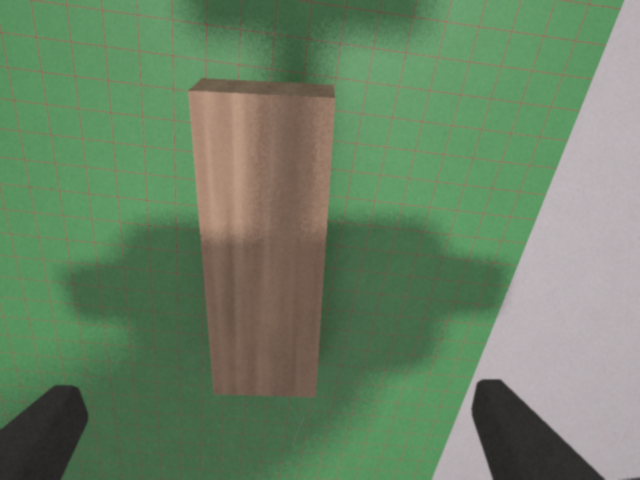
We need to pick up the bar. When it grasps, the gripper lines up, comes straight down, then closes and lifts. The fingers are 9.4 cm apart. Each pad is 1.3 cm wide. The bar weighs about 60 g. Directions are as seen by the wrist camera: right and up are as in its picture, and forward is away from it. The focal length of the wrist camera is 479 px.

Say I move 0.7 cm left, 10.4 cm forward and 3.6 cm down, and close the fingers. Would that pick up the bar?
No.

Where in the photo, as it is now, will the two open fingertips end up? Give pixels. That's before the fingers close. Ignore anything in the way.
[180, 404] and [385, 401]

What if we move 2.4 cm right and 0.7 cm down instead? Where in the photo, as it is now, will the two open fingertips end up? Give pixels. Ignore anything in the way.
[181, 429] and [571, 423]

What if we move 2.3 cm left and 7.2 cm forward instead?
[114, 339] and [354, 336]
